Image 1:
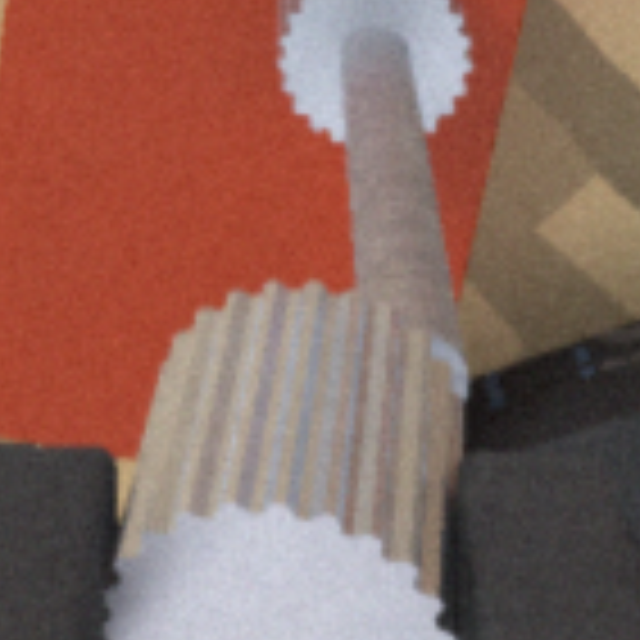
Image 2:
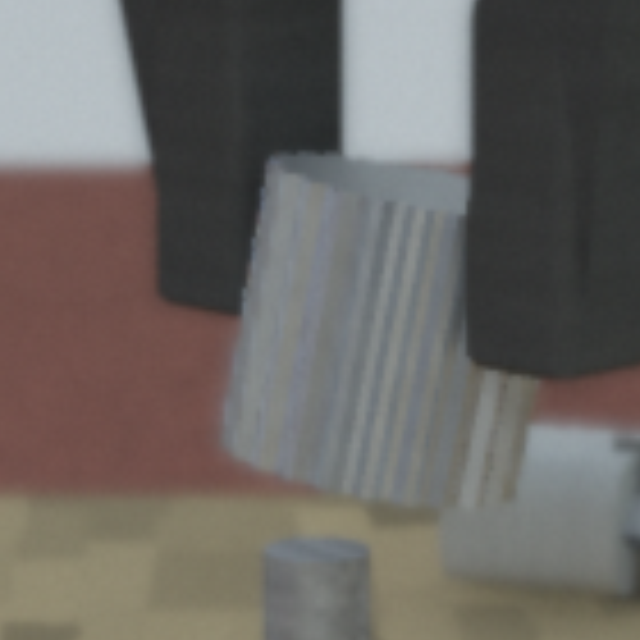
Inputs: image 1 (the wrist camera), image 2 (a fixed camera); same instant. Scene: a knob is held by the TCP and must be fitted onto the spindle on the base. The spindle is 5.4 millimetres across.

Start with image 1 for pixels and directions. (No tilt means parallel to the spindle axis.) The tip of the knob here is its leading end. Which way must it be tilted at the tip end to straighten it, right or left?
left
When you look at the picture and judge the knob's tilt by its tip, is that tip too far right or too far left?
The tip is too far right.
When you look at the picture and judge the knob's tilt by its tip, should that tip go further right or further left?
The tip should go further left.
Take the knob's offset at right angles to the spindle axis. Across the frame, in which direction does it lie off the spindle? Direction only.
left
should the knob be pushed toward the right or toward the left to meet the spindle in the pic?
toward the right
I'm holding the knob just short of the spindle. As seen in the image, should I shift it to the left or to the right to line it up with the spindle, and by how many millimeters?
To the right, 5.4 mm
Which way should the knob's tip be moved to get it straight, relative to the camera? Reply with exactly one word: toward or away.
away
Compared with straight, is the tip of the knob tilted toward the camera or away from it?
The tip is tilted 8° toward the camera.
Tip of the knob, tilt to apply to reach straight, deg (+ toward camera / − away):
-8°
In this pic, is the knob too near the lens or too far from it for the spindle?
Too near
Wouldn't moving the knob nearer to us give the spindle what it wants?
No
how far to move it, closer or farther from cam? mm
farther, 2.4 mm
